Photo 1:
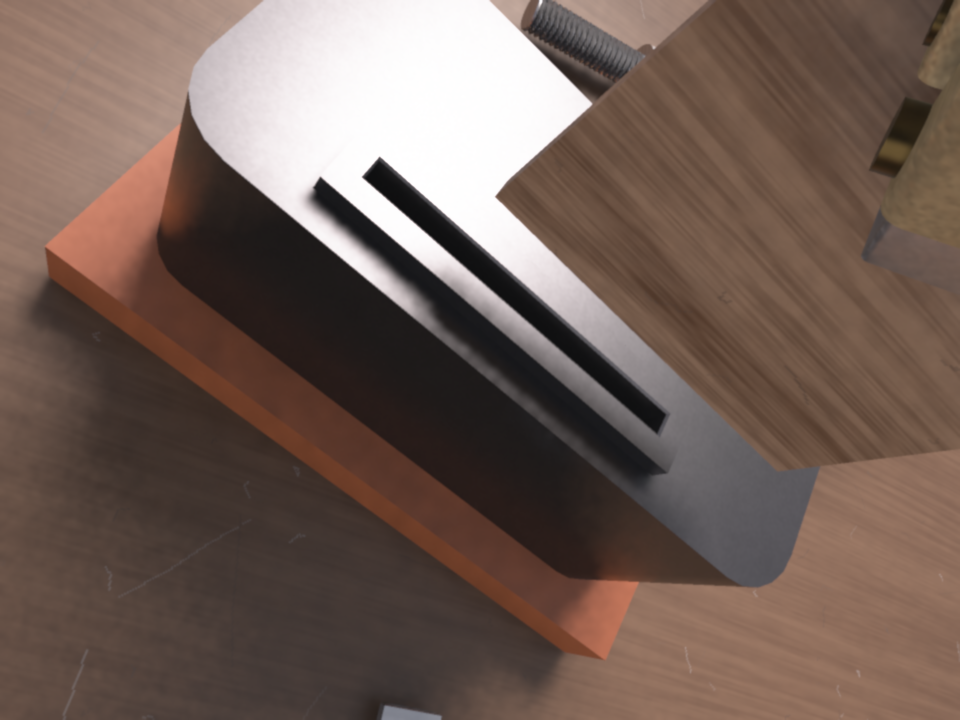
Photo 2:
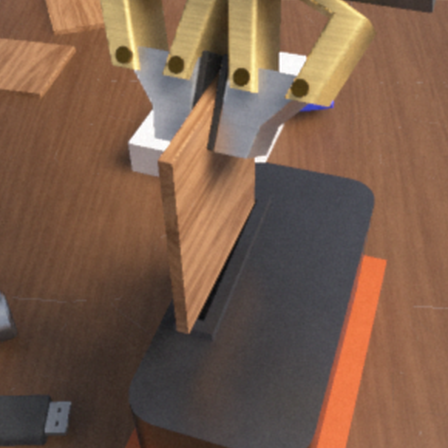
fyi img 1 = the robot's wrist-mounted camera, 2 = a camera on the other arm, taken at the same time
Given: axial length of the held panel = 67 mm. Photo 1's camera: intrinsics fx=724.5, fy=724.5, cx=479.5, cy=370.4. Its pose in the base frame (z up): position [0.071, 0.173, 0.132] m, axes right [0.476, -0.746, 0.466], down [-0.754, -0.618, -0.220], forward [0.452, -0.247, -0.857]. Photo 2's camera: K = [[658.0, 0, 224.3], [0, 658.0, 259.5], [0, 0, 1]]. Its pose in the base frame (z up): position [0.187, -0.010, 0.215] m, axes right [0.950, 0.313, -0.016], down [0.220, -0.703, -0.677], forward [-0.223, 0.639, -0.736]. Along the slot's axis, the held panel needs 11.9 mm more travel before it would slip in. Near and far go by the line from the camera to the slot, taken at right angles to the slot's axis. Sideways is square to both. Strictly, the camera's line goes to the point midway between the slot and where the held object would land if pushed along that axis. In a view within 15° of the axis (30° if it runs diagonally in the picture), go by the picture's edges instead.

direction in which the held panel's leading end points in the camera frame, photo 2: [0.02, 0.68, 0.74]
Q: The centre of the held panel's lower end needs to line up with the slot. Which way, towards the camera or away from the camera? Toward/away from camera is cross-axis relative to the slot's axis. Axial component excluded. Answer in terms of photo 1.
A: towards
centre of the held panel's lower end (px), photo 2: (218, 262)
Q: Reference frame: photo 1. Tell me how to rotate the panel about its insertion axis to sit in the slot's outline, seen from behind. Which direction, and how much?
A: Counterclockwise, 2.1 degrees
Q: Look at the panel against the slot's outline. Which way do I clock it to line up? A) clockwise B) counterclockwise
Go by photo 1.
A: B
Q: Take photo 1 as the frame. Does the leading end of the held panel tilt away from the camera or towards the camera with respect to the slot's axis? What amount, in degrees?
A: 0.0°
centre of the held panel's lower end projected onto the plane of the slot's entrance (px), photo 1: (601, 353)
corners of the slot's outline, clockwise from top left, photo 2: (246, 196), (256, 199), (203, 320), (191, 317)
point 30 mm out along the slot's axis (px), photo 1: (655, 231)
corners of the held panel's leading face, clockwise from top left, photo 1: (506, 180), (783, 452), (776, 471), (493, 197)
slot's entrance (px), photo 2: (226, 253)
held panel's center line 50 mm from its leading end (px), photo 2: (214, 141)
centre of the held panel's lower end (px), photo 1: (649, 334)
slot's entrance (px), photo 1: (527, 304)
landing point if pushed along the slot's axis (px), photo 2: (219, 284)
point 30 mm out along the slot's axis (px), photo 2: (225, 191)
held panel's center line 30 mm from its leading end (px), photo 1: (822, 266)
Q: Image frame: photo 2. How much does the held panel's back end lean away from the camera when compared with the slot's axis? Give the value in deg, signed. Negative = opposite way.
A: 0.0
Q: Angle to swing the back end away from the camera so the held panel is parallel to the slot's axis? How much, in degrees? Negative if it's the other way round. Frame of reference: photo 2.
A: 0.0
